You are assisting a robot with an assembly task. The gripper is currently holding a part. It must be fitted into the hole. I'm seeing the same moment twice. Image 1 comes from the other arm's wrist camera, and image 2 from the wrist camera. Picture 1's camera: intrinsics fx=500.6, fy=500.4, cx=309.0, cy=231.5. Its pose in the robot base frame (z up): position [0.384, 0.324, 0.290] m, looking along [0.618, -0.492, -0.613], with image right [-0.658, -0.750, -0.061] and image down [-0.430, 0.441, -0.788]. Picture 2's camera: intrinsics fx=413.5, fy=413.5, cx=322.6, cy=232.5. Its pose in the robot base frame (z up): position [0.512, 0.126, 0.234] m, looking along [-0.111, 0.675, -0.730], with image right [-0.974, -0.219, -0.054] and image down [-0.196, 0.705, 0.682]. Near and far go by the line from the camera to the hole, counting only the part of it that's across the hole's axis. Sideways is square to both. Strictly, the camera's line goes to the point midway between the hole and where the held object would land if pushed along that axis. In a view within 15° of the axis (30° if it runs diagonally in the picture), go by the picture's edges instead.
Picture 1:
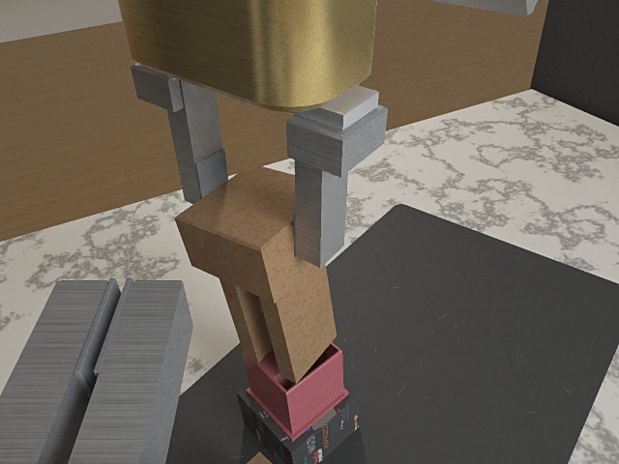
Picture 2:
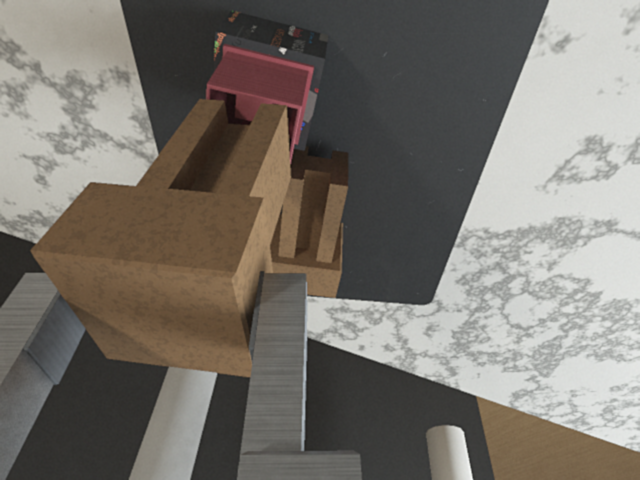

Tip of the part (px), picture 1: (290, 345)
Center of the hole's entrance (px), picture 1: (291, 349)
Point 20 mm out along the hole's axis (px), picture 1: (288, 325)
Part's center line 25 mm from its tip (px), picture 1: (282, 313)
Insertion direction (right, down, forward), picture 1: [0.06, 0.79, 0.61]
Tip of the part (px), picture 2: (248, 140)
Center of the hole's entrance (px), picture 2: (250, 137)
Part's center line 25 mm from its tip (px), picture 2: (231, 175)
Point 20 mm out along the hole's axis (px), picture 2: (241, 162)
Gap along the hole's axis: 0.33 cm
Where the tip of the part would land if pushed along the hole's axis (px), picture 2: (249, 136)
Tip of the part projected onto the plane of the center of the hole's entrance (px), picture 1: (291, 349)

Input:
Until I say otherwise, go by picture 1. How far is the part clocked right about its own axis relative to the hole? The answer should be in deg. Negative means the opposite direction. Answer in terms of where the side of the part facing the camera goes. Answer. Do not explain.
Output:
+12

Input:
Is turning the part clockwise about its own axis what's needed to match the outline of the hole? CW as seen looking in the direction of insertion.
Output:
Yes

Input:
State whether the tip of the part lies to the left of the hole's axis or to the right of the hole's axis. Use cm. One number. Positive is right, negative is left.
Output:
-0.01

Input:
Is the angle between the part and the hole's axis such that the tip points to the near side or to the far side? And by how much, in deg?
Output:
2° to the near side

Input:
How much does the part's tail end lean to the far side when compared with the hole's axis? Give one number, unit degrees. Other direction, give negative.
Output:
+2

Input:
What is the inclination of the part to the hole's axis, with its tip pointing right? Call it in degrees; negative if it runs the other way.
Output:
+4

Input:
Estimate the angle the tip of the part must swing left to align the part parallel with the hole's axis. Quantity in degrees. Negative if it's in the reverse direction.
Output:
+4

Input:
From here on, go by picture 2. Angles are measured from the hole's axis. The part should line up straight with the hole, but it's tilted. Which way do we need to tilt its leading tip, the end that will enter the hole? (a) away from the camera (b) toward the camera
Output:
a

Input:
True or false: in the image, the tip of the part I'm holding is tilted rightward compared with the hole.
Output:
True

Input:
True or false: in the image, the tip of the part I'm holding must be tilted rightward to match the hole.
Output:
False
